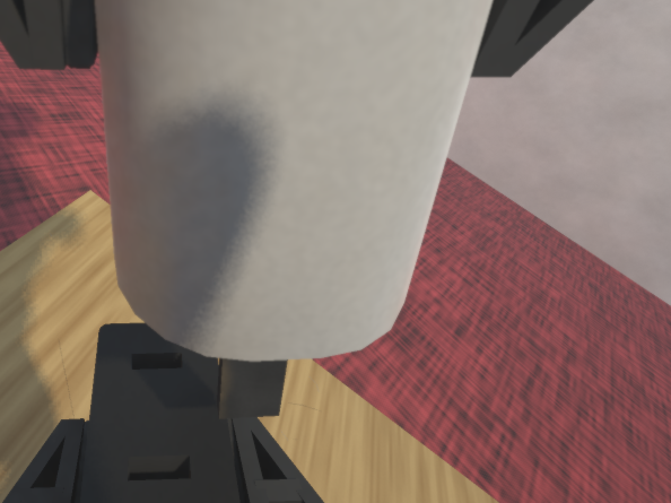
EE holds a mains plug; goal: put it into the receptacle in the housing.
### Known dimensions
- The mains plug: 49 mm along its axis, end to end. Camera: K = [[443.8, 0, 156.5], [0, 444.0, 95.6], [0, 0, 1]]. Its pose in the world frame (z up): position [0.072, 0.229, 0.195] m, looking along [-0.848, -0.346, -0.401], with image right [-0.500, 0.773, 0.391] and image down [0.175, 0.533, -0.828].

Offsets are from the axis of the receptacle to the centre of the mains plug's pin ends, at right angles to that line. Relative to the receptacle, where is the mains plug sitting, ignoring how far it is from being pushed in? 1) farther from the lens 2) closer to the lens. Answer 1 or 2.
1
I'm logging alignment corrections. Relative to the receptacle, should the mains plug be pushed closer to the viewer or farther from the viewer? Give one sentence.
It should be pushed closer to the viewer.
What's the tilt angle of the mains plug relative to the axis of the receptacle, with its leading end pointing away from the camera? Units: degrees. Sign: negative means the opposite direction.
0
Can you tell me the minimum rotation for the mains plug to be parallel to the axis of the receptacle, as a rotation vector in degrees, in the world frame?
[0, 0, 0]
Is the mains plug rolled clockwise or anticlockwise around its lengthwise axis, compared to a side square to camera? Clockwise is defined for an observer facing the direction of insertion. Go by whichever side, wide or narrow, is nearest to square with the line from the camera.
anticlockwise
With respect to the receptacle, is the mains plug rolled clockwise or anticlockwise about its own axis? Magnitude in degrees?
anticlockwise, 1°
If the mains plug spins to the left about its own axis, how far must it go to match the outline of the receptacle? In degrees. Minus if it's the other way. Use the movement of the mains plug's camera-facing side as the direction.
1
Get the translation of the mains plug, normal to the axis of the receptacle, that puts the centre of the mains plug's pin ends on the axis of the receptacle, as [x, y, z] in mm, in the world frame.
[5.0, -7.0, -3.8]
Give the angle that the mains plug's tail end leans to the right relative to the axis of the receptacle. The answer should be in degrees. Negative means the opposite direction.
0
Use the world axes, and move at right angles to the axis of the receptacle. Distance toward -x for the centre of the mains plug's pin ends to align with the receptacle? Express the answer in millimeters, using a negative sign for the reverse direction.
-5
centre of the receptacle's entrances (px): (157, 408)
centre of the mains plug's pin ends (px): (235, 355)
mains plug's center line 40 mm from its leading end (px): (262, 26)
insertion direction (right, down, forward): [0.01, 0.91, 0.41]
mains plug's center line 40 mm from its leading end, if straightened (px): (263, 26)
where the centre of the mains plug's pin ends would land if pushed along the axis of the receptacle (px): (231, 404)
